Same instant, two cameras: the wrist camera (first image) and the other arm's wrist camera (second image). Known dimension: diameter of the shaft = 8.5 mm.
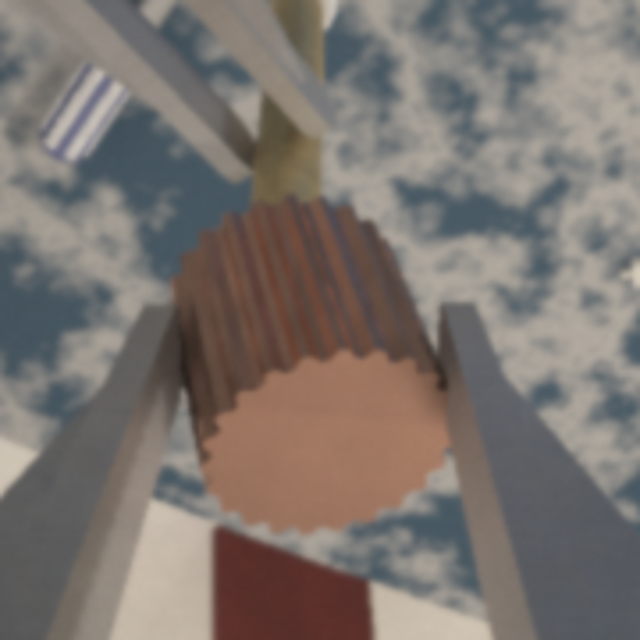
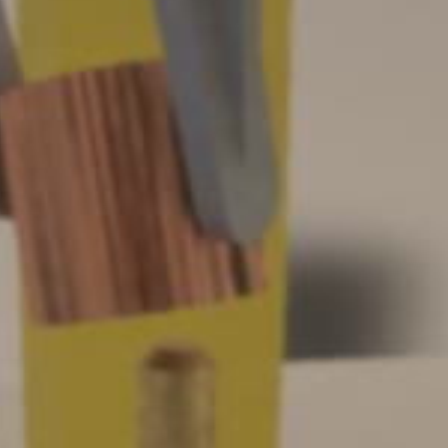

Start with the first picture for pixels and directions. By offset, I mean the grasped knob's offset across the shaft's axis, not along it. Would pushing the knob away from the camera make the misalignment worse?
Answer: No
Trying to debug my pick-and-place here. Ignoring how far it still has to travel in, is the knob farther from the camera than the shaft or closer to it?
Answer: Closer
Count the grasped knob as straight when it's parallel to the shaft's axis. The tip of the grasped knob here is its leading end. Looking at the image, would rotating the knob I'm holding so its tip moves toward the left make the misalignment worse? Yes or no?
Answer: Yes
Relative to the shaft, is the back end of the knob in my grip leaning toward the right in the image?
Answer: Yes
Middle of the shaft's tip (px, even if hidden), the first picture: (281, 294)
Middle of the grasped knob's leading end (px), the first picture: (283, 289)
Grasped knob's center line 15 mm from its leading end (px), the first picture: (313, 388)
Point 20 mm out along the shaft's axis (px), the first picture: (276, 424)
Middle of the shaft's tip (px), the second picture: (178, 345)
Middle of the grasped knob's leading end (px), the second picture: (149, 305)
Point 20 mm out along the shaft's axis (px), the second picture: (184, 156)
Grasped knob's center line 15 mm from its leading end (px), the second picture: (127, 159)
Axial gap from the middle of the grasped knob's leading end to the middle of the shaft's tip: 5 mm
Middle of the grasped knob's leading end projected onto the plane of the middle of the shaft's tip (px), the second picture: (149, 353)
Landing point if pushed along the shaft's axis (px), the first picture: (284, 260)
